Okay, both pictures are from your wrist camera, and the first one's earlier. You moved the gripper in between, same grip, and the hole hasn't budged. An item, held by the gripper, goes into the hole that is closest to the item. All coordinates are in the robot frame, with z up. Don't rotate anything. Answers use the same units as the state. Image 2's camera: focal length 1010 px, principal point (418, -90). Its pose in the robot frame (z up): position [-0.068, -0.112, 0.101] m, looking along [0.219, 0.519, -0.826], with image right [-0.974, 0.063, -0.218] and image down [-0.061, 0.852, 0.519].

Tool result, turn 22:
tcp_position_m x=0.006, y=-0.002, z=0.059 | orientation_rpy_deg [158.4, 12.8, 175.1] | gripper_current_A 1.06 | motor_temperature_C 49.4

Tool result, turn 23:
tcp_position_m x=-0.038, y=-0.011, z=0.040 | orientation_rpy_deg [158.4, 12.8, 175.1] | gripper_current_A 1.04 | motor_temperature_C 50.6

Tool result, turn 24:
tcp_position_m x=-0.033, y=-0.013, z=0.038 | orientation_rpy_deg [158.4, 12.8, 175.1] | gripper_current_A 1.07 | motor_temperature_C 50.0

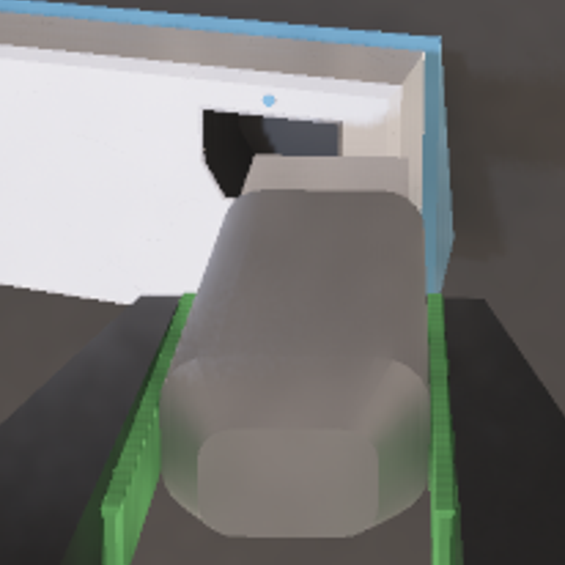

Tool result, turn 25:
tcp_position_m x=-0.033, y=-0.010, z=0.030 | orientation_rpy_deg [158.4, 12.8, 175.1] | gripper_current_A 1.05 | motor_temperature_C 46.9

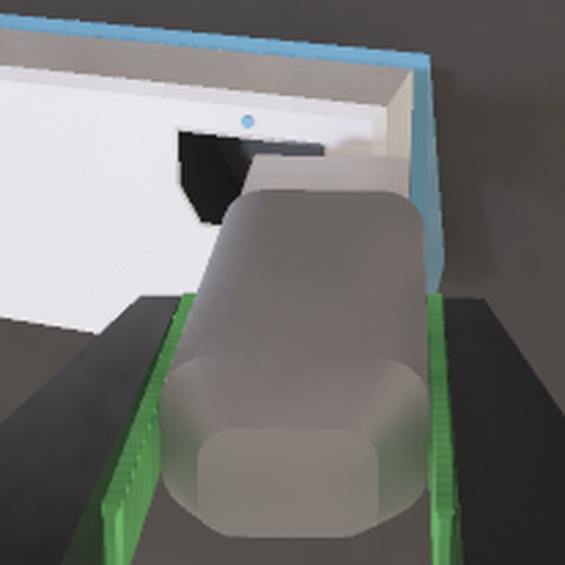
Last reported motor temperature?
46.9 C
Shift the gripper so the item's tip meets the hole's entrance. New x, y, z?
x=-0.019, y=-0.008, z=0.028
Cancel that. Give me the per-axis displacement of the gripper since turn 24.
x=0.000, y=0.003, z=-0.008
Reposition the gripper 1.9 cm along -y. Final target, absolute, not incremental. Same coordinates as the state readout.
x=-0.033, y=-0.029, z=0.030
